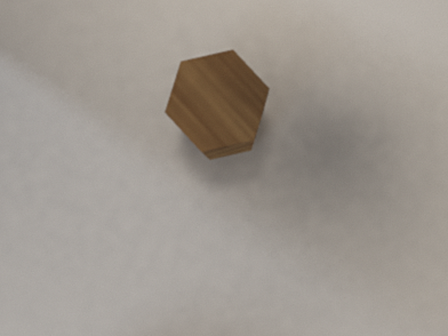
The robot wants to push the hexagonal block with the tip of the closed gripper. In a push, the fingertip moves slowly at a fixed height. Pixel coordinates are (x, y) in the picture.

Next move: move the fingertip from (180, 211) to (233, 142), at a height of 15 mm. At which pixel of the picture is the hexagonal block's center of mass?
(220, 111)

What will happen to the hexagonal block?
It slides, and turns counterclockwise by about 25° (seen from above).
